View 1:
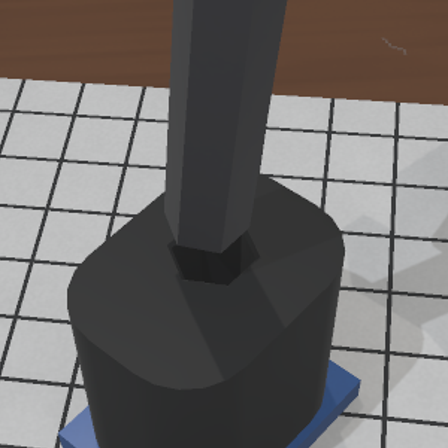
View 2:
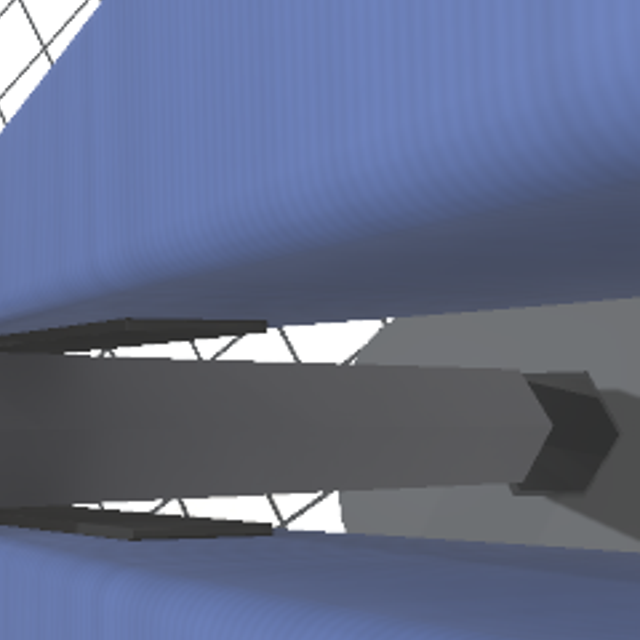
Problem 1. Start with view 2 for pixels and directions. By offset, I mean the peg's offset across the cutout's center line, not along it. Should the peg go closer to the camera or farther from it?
Closer
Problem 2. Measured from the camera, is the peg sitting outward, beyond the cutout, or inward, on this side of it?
Outward
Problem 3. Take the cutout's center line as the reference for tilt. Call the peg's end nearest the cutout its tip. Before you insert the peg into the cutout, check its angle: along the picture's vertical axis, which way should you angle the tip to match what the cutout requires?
Down
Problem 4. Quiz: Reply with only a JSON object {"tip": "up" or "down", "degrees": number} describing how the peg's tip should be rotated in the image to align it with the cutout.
{"tip": "down", "degrees": 6}
